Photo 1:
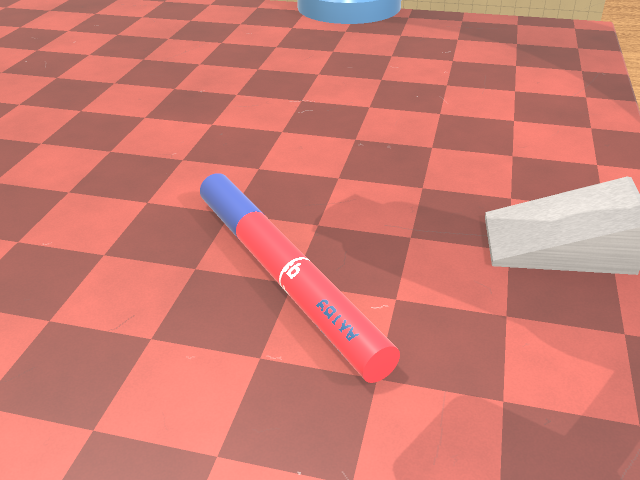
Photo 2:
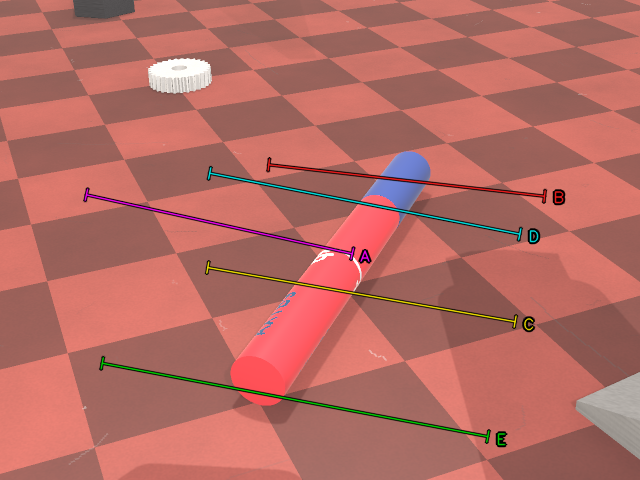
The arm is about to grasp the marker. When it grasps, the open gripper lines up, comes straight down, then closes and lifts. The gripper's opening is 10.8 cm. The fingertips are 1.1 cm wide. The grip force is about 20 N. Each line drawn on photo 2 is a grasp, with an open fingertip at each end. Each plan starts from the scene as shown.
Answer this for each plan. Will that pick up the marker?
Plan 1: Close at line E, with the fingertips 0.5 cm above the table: Yes
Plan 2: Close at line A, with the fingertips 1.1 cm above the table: No
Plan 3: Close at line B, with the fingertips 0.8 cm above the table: Yes
